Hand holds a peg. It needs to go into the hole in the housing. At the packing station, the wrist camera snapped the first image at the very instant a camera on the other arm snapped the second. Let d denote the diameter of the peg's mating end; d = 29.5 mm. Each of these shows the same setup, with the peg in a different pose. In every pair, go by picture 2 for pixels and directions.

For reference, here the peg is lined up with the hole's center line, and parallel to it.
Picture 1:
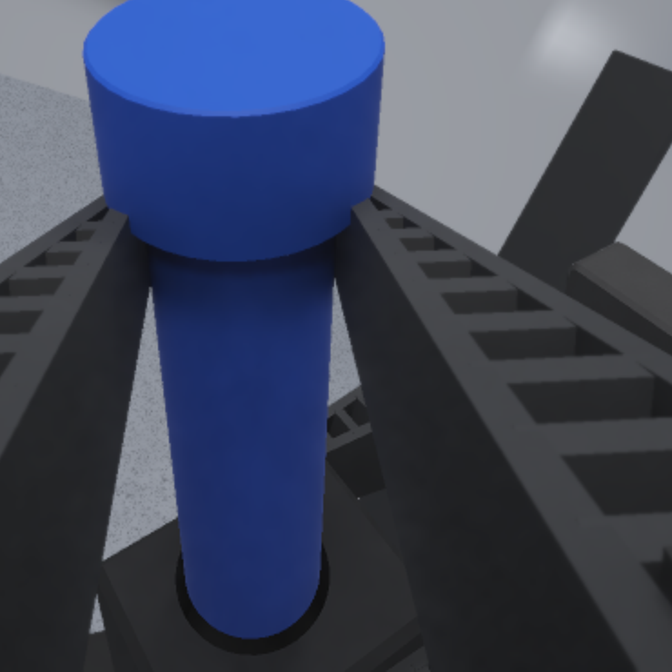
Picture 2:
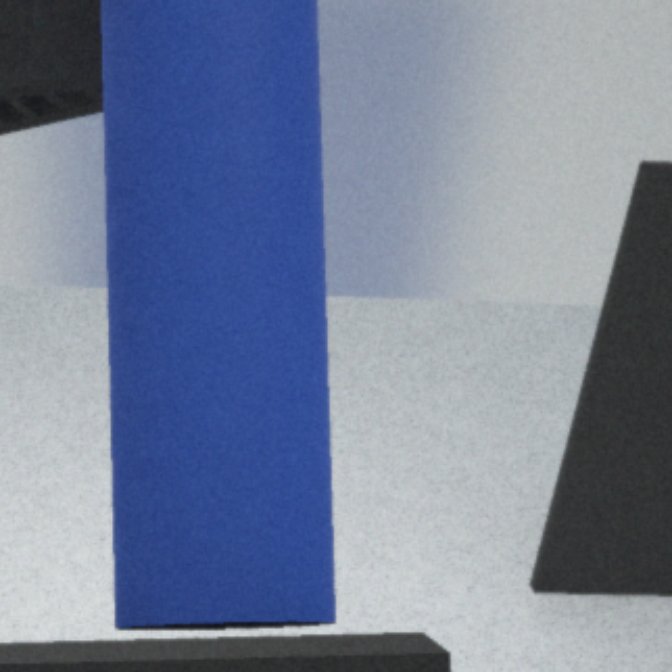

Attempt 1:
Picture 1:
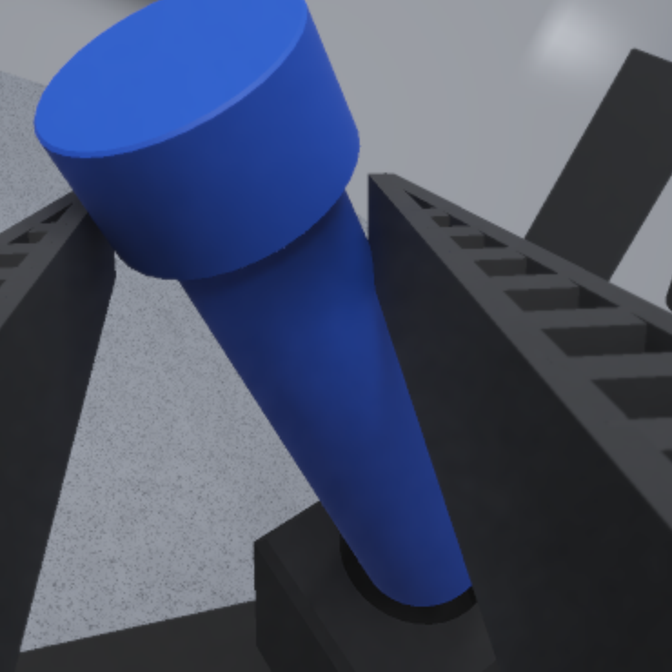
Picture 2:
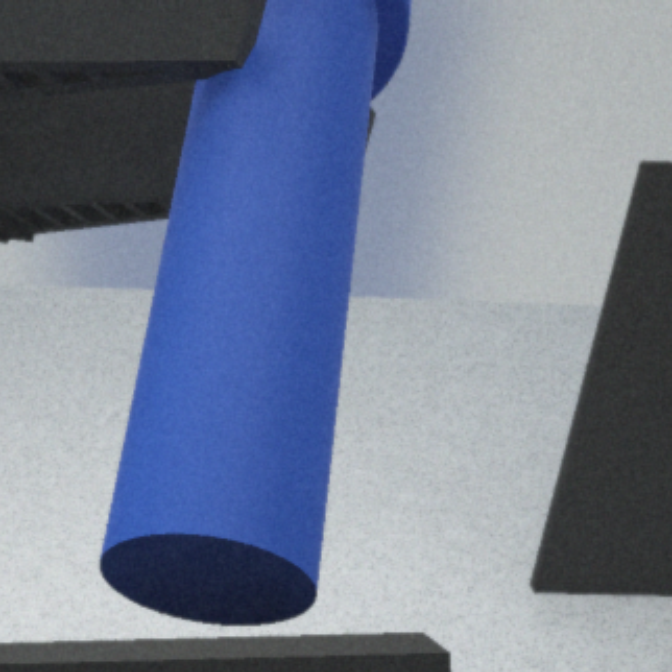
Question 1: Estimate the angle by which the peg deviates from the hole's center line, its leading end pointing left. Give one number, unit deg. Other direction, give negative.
9

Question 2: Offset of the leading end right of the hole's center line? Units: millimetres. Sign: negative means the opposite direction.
-2

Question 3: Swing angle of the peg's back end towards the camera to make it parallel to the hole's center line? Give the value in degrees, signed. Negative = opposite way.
19

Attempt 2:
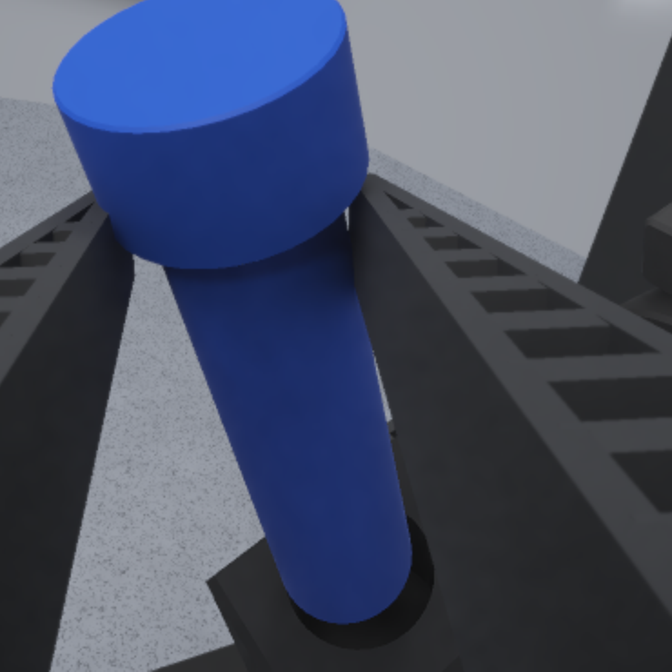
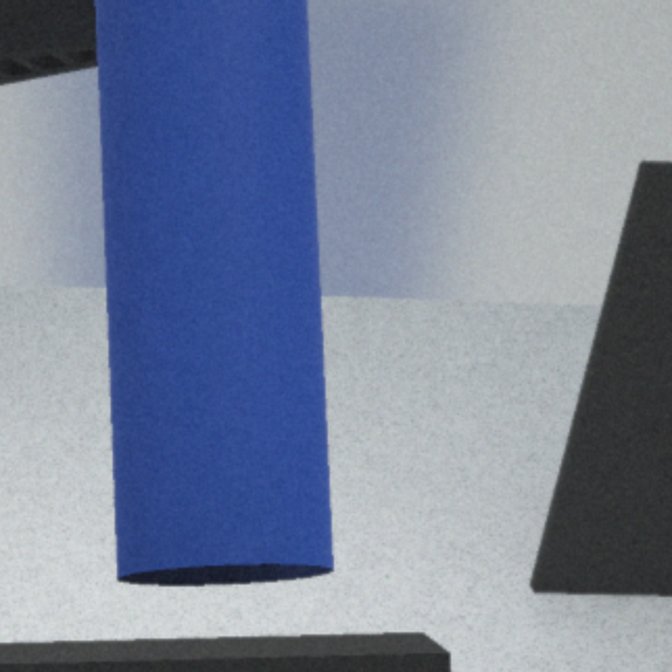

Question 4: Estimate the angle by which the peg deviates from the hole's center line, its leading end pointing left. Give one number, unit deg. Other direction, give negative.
-1

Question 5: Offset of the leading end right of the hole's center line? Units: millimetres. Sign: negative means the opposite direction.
0

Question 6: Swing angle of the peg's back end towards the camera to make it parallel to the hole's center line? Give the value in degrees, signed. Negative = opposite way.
0

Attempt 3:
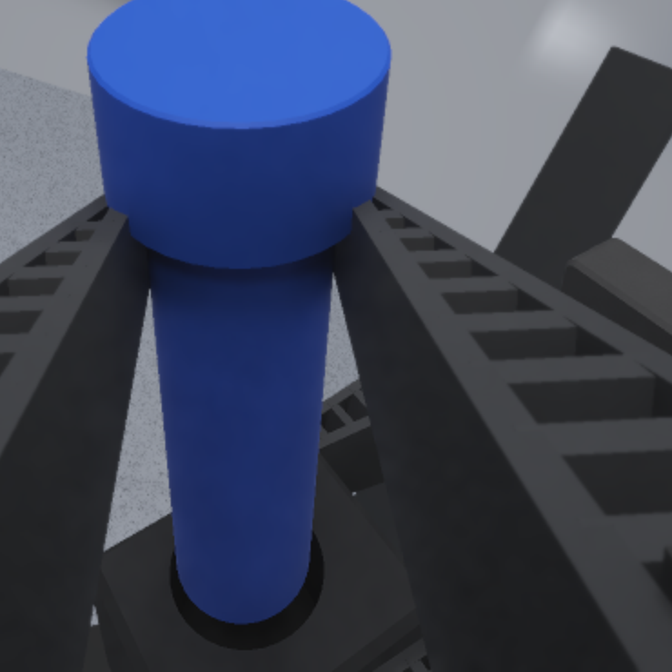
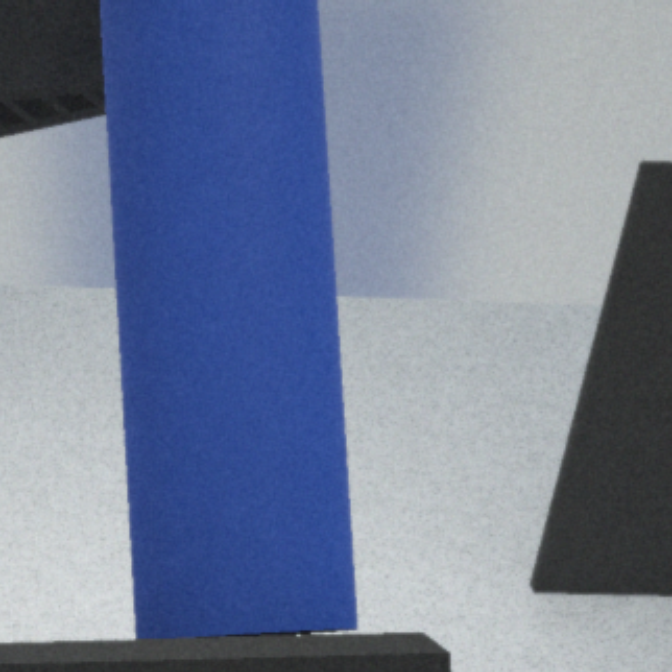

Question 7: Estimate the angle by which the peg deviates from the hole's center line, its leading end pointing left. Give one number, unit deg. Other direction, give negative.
-2

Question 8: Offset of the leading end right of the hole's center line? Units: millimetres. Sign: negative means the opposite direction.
3

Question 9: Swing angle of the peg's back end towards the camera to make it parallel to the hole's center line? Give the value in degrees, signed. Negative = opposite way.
0

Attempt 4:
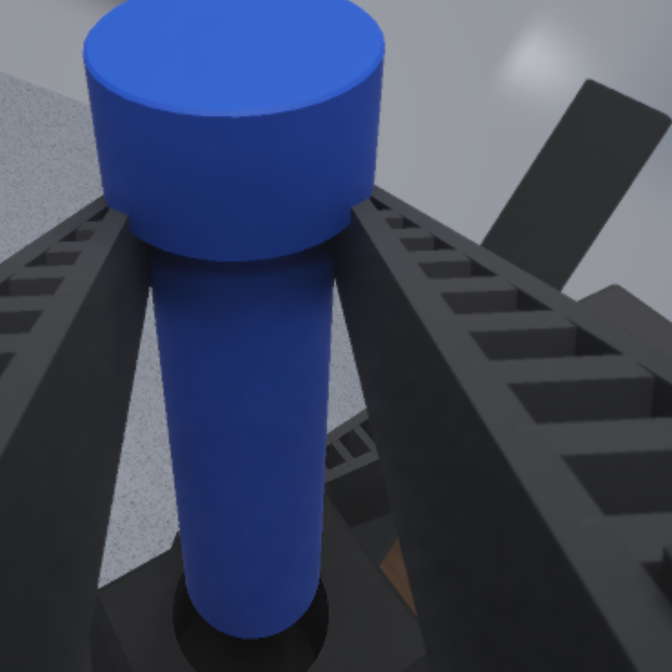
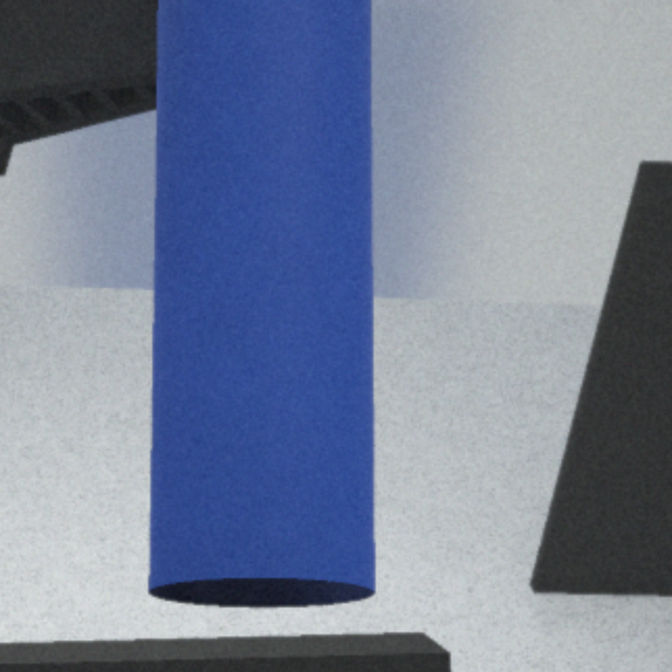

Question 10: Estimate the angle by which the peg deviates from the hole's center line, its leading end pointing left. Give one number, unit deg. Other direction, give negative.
2

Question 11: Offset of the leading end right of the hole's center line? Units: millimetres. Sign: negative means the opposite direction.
5

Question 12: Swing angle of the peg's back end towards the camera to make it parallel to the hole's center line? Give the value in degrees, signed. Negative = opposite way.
4
